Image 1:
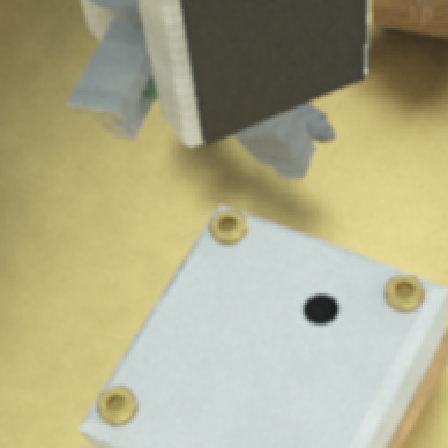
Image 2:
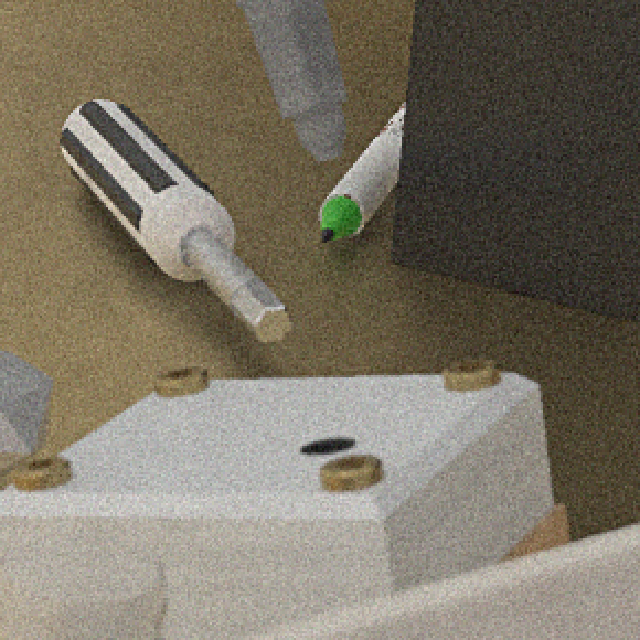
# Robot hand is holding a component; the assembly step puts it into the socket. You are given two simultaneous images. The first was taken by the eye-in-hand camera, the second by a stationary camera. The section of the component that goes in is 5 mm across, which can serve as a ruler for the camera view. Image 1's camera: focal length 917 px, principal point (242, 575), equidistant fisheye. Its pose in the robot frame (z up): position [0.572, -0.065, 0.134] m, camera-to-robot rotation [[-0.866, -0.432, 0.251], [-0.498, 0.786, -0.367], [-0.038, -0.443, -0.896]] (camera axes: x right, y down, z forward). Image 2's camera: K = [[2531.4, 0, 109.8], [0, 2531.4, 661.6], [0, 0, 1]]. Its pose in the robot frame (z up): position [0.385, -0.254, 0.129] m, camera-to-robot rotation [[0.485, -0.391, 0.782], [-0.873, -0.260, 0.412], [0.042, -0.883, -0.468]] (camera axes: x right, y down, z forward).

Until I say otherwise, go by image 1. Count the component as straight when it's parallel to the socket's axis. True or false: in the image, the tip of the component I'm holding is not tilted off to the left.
True
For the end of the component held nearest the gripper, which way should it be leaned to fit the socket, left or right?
right
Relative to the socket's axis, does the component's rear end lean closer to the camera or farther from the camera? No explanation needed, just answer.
Closer
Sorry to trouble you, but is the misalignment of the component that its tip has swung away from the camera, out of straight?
Yes
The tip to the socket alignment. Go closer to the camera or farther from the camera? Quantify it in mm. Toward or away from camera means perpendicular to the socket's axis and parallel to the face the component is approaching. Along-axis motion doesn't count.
4.5 mm closer
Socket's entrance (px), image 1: (321, 309)
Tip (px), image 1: (299, 171)
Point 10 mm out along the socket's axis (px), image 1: (315, 276)
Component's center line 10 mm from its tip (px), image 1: (272, 135)
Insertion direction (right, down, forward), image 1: [0.16, 0.24, 0.96]
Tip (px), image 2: (330, 158)
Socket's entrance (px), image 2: (328, 446)
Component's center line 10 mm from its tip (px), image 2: (301, 62)
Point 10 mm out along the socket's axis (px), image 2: (314, 355)
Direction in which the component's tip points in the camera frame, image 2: [0.30, 0.95, 0.12]
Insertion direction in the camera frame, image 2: [0.17, 0.92, 0.35]
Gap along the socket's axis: 30.0 mm
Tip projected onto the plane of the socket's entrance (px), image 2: (370, 439)
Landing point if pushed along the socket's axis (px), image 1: (318, 285)
